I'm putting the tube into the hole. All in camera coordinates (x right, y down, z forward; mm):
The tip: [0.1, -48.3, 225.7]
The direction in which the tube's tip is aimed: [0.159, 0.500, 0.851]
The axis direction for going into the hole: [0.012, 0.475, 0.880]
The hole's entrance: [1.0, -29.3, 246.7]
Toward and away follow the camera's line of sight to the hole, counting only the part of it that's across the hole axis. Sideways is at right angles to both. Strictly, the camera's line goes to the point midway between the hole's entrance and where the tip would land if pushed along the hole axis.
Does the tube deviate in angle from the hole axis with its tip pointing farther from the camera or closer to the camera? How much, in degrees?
2° closer

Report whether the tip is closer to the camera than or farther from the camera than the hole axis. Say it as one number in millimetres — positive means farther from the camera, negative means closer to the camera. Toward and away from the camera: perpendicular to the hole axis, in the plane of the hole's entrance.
+6.7

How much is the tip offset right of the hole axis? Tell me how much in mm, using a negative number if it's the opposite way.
-0.5

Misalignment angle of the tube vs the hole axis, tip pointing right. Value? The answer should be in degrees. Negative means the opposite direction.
+8
